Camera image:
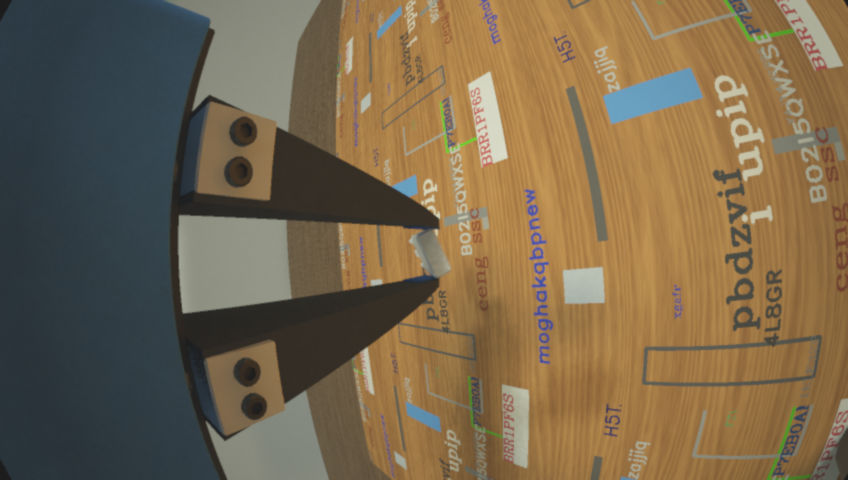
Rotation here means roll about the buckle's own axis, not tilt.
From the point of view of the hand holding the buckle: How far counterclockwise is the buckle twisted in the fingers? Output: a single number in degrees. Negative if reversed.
+26

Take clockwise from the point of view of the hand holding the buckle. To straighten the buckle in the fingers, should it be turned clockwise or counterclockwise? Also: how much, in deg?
clockwise, 26 degrees
